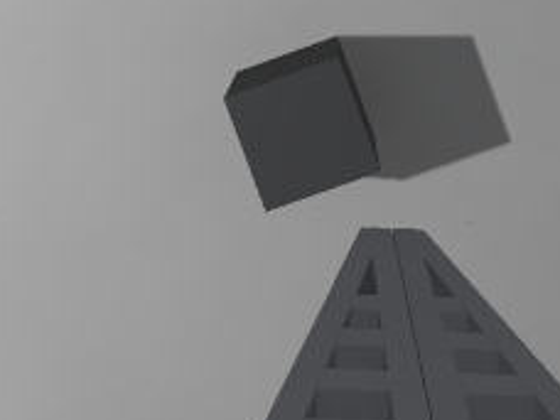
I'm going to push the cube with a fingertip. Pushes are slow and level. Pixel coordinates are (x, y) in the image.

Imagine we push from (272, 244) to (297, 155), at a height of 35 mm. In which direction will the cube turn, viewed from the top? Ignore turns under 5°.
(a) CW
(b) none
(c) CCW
a
